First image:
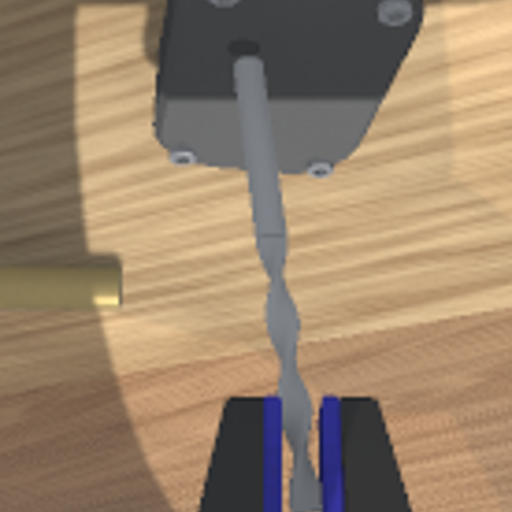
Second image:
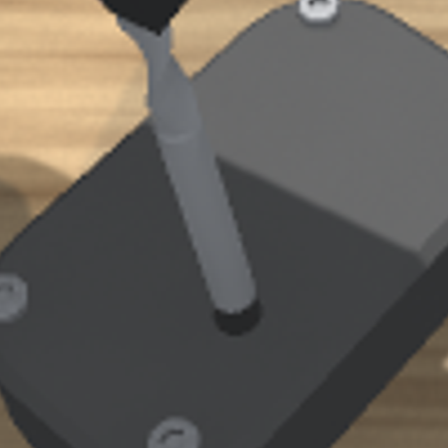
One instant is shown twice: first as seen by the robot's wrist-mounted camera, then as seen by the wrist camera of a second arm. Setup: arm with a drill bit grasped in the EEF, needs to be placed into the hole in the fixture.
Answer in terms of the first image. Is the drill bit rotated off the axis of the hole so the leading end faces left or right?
left
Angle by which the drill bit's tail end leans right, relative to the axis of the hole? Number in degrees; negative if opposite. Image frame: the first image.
7
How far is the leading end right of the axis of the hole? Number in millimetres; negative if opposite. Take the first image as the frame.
1
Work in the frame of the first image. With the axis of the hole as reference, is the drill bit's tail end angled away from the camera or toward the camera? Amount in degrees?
3° away
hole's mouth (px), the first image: [243, 48]
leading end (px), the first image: [247, 62]
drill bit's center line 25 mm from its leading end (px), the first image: [270, 230]
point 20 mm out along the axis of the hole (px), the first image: [241, 176]
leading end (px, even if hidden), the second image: [234, 296]
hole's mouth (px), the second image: [237, 313]
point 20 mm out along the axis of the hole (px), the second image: [212, 204]
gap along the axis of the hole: 2 mm
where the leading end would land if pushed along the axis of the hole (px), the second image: [236, 305]
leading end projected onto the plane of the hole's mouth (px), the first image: [247, 51]
